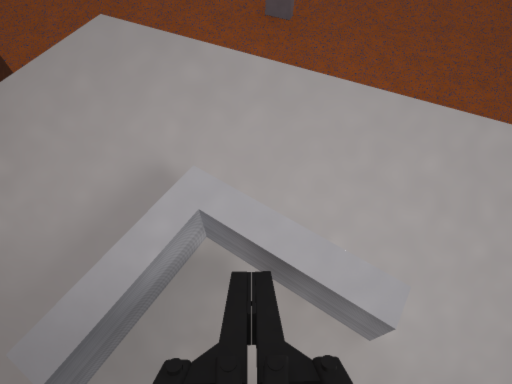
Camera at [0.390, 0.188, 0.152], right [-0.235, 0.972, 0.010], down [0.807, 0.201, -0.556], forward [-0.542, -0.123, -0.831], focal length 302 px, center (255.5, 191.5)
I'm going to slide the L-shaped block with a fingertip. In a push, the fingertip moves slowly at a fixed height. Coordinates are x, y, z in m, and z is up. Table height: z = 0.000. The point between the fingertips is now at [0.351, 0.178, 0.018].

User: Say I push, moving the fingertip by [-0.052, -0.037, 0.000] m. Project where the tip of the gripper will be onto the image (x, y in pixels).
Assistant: [209, 178]

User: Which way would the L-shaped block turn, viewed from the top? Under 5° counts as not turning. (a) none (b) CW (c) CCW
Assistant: c
